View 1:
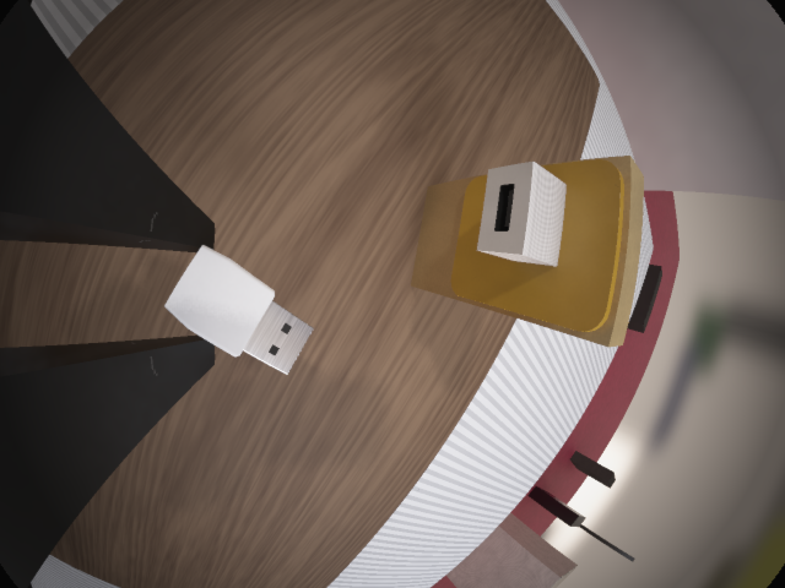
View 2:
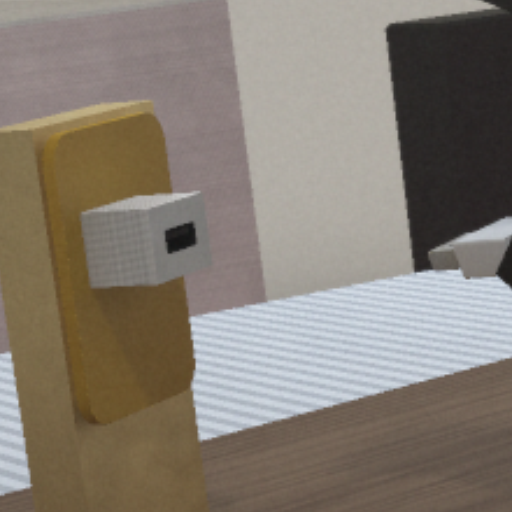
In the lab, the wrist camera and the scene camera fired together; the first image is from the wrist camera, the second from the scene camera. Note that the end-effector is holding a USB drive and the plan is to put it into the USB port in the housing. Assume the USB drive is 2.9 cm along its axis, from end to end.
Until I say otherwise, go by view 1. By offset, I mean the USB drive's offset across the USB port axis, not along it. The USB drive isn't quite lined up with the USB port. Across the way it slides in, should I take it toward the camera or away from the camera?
toward
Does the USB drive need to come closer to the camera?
Yes.
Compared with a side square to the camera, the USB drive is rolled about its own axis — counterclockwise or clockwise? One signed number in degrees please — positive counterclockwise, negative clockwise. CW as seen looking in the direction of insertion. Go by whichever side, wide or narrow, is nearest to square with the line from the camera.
-1
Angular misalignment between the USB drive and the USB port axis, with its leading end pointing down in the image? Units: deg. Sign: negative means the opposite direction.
+29
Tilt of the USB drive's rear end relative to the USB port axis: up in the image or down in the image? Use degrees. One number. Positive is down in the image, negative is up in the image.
-29
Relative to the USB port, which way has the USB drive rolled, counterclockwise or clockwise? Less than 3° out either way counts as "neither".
counterclockwise
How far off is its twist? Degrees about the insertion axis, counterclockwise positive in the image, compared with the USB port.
+10
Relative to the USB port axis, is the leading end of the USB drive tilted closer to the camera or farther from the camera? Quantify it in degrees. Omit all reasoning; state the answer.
8° farther
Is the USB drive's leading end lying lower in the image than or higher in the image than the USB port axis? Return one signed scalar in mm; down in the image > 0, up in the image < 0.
+40.6
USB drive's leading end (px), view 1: [297, 349]
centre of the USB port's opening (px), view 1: [504, 207]
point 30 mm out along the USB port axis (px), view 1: [400, 167]
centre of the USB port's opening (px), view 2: [180, 237]
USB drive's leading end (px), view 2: [451, 252]
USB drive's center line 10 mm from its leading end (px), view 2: [478, 249]
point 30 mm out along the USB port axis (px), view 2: [308, 230]
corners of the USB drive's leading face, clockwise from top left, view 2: [426, 252], [468, 232], [475, 251], [433, 272]
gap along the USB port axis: 41.8 mm
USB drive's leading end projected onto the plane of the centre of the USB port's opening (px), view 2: [279, 260]
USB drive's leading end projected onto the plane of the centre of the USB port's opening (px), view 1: [446, 351]
